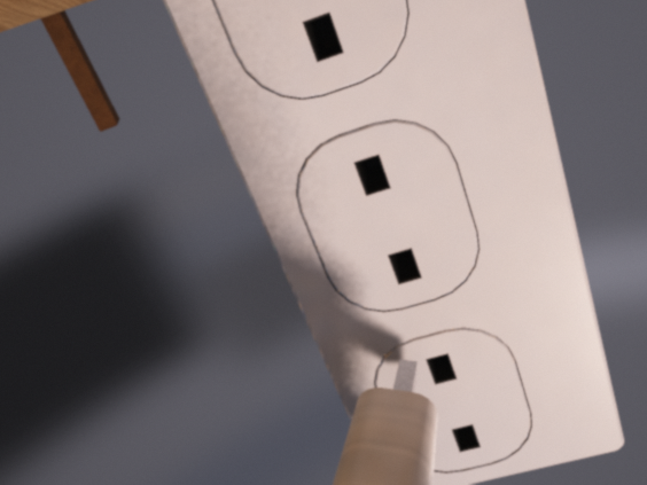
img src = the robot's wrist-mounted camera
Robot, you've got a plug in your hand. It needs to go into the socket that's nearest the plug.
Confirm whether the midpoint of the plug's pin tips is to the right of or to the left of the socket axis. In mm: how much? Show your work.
Tip at (406, 405), socket at (454, 404)
Gap along the axis ≈ 2.7 mm
Pushed straight in, it lands at (406, 398)
Its miss has a component of 46.7 px to the left
Scale that way ≈ 4.16 px/mm
Offset = 46.7 / 4.16 = 11.2 mm
Answer: left, 11.2 mm

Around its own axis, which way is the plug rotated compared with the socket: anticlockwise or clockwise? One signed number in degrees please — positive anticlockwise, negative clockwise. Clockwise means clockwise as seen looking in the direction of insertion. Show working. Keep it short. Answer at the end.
Across its tip, its midline runs from (398, 404) to (415, 407)
Matched to the socket, that would run from (398, 406) to (414, 404)
So it's rolled about 19° clockwise
Answer: -19

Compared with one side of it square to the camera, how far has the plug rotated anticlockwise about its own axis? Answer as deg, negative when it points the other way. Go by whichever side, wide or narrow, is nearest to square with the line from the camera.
+6

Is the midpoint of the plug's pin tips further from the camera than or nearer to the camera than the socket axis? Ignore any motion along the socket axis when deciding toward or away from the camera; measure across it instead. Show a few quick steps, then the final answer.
Tip at (406, 405), socket at (454, 404)
Gap along the axis ≈ 2.7 mm
Pushed straight in, it lands at (406, 398)
Its miss has a component of 11.1 px nearer to the camera
Scale that way ≈ 3.32 px/mm
Offset = 11.1 / 3.32 = 3.3 mm
Answer: nearer
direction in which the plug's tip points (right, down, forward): [0.20, -0.44, 0.87]
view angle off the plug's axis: 45 deg
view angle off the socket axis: 41 deg
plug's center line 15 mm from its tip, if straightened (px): (409, 454)
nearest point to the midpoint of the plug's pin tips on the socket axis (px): (455, 412)
